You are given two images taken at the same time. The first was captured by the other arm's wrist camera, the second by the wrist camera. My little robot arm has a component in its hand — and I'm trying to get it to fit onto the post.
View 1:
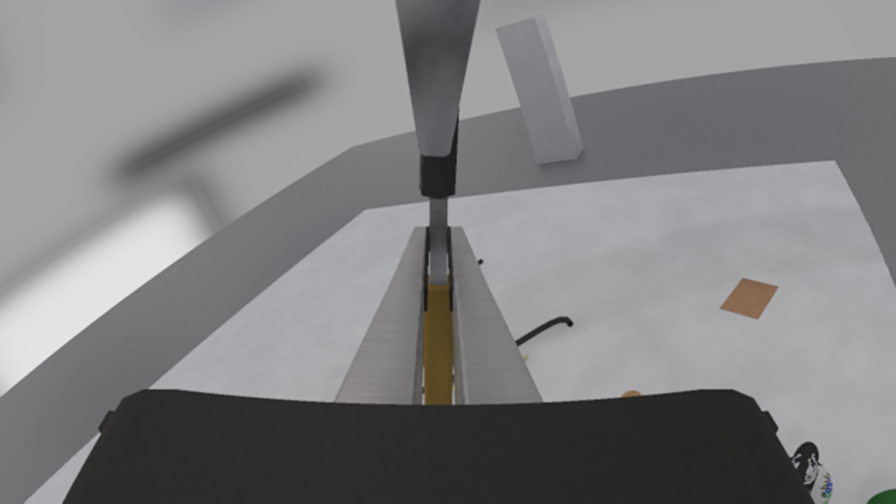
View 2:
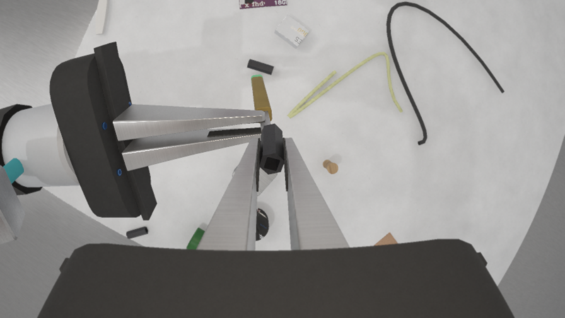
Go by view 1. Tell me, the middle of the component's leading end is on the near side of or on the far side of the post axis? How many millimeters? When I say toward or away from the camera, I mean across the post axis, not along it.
2.6 mm to the far side

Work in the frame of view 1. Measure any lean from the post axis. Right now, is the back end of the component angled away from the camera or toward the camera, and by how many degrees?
Toward the camera, 5 degrees

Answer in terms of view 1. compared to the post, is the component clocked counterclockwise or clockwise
clockwise

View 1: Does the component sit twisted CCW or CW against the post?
It sits twisted 21° CW.

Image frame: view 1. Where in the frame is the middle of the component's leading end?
[436, 192]

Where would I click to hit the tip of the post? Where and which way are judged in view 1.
[438, 197]

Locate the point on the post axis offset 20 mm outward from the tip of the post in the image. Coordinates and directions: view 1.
[438, 138]

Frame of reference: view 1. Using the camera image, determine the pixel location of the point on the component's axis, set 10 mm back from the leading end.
[437, 164]

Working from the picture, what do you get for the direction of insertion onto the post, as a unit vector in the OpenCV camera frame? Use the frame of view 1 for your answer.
[0.00, 0.92, 0.40]

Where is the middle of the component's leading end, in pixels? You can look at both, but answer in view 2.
[271, 132]

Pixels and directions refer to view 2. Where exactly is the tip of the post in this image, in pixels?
[267, 133]

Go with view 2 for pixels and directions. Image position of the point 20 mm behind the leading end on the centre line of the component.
[271, 148]

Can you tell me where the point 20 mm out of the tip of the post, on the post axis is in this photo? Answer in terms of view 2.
[270, 148]

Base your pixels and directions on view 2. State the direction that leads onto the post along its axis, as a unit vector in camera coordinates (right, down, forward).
[-0.10, -0.46, 0.88]

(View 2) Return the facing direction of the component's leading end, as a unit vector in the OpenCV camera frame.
[-0.02, -0.49, 0.87]

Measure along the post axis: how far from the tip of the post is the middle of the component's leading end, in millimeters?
1.0 mm

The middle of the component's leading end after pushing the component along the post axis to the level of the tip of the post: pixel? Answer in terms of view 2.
[271, 132]

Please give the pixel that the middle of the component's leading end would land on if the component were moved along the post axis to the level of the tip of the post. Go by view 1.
[436, 194]
